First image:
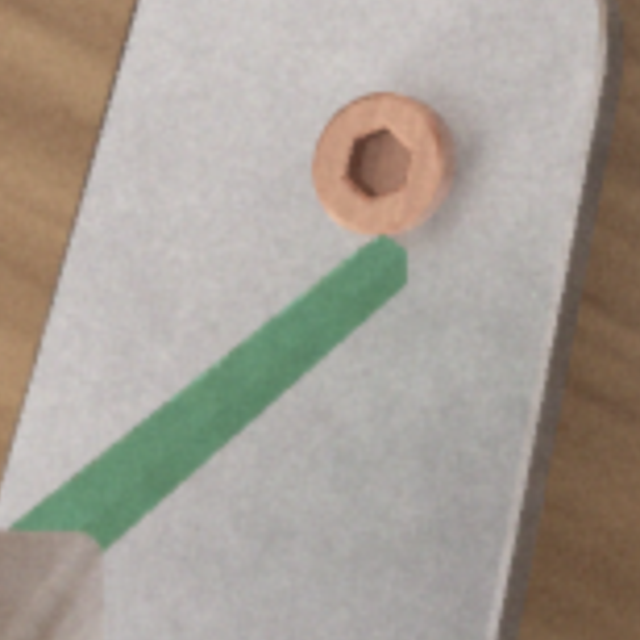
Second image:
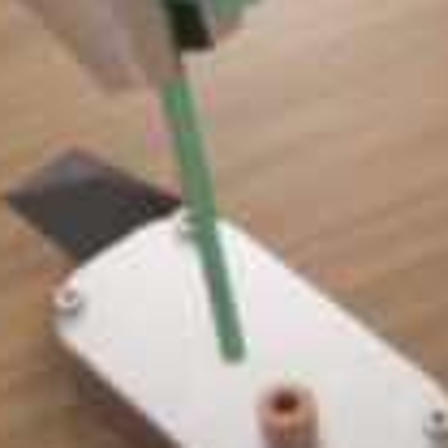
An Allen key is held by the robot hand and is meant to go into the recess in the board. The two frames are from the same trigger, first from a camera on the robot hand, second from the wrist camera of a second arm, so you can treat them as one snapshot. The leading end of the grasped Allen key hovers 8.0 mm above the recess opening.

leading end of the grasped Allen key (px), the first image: (385, 264)
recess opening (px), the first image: (376, 162)
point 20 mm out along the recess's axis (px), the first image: (307, 153)
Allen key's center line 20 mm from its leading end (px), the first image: (224, 398)
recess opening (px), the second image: (285, 403)
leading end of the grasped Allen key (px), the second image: (235, 359)
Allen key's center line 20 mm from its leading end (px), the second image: (206, 233)
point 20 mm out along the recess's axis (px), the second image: (269, 309)
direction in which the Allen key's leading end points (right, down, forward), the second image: [0.18, 0.92, 0.35]
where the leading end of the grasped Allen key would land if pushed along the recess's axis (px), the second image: (242, 396)
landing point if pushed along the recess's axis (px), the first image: (409, 261)
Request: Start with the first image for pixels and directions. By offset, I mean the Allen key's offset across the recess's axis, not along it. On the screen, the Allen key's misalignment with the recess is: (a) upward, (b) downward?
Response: (b) downward
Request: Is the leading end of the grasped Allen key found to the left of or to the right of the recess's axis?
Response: right
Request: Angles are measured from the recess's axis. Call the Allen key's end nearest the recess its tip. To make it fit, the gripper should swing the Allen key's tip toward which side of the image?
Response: Left
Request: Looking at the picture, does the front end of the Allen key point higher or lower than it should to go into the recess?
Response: higher
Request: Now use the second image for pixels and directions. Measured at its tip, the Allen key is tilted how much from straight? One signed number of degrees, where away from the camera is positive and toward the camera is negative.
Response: -21°
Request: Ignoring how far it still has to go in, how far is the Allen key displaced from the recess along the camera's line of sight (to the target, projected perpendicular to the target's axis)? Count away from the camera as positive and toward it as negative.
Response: +3 mm
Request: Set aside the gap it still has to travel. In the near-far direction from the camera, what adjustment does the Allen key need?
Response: Move it nearer the camera.
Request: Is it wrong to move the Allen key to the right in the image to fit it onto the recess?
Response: No
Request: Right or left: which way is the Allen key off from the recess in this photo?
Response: It's off to the left.
